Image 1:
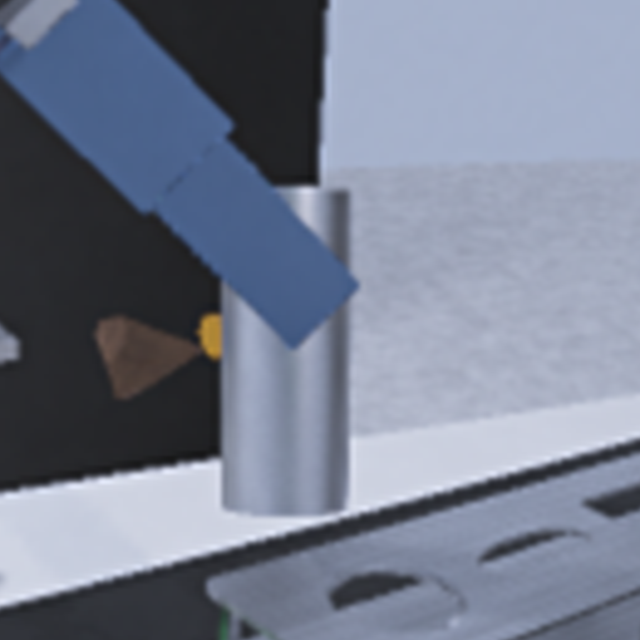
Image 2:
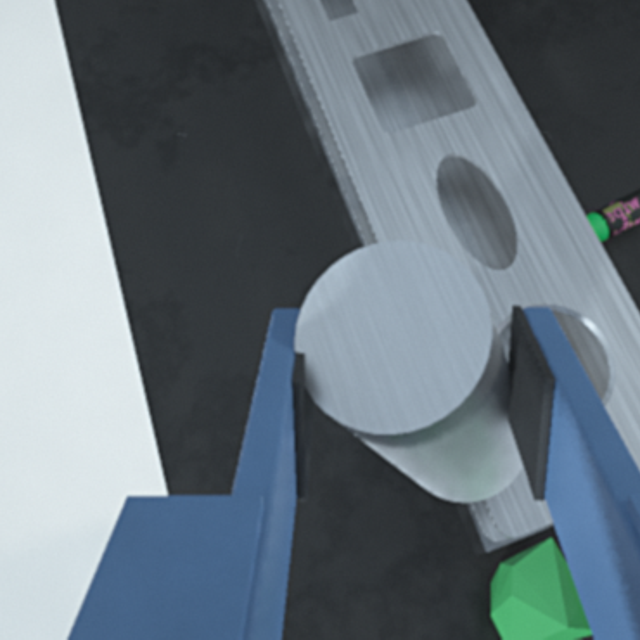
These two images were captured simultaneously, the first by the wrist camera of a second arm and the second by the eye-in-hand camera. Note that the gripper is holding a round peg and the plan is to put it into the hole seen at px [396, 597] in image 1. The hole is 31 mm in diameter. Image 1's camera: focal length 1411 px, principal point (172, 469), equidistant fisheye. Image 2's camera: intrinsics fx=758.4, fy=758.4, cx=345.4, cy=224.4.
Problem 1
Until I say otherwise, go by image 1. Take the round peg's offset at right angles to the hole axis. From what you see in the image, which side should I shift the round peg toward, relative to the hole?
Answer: The right
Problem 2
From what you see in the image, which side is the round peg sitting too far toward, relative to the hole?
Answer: The left
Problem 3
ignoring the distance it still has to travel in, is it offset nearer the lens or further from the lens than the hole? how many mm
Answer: further from the lens, 17 mm
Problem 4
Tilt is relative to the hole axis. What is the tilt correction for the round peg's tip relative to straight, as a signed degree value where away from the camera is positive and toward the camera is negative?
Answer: +15.0°
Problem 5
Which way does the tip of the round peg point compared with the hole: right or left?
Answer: Right
